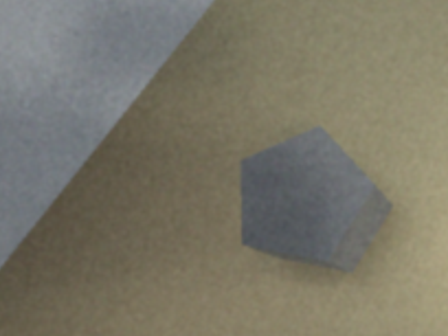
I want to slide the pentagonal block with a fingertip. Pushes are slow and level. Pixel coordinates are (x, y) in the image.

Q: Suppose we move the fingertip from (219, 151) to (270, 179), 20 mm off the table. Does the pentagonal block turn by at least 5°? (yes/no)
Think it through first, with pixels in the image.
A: In the image, it goes mostly right.
The center of mass is at (315, 204).
The push's line passes through the center of mass.
Pushing right, through the center of mass, slides it with almost no turn.
Answer: no
